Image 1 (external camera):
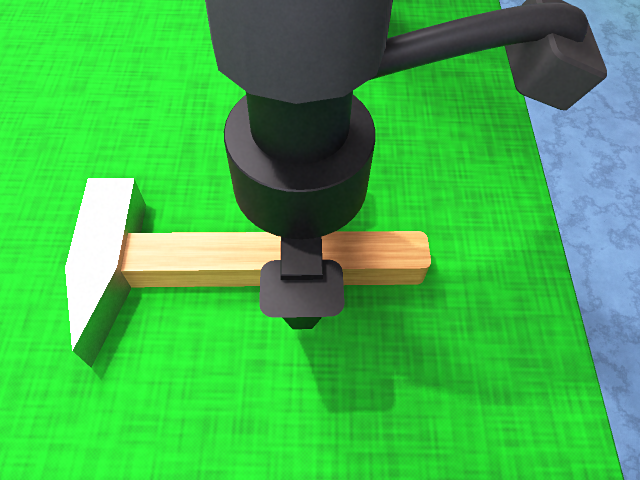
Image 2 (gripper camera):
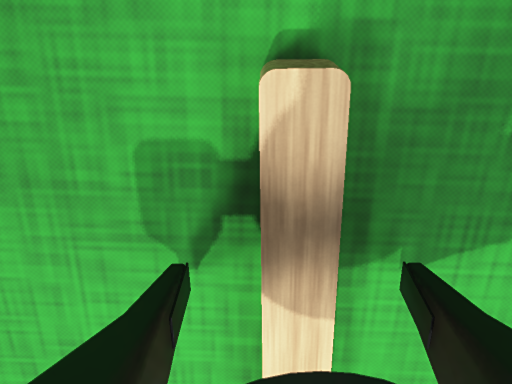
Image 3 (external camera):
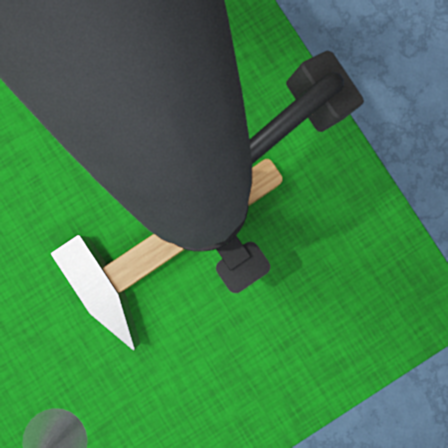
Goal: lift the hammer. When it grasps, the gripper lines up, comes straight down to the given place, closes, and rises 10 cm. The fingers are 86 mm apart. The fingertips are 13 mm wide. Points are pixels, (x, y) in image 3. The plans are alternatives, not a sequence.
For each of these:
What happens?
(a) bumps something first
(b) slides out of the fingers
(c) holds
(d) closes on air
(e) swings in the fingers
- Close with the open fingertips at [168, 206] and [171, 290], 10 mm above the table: e
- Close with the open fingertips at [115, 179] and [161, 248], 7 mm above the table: a
